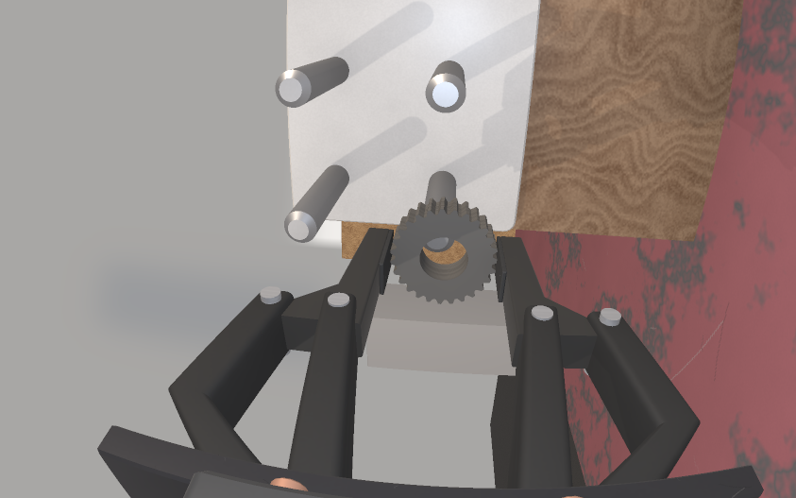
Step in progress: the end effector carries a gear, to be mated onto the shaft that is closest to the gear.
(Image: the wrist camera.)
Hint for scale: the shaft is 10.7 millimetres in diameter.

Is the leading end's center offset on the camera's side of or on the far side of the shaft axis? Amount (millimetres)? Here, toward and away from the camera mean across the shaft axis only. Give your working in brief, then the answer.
Leading end at (444, 244), shaft at (436, 239)
Gap along the axis ≈ 0.3 mm
Pushed straight on, it lands at (444, 243)
Its miss has a component of 3.7 px away from the camera
Scale that way ≈ 3.06 px/mm
Offset = 3.7 / 3.06 = 1.2 mm
Answer: 1.2 mm to the far side
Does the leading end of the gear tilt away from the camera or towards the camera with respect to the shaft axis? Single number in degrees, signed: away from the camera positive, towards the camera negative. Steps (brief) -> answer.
Leading end at (444, 244)
10 mm back along its center line: (443, 261)
If it were straight, that would be at (443, 261)
The difference has a component of 0.4 px towards the camera
At about 3.2 px/mm, that's 0.4 / 3.2 = 0.1 mm
Its tail end leans asin(0.1 / 10) = 1° that way, so its leading end points away from the camera
Answer: 1
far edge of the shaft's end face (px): (436, 249)
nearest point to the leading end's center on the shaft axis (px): (436, 239)
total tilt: 1 degree
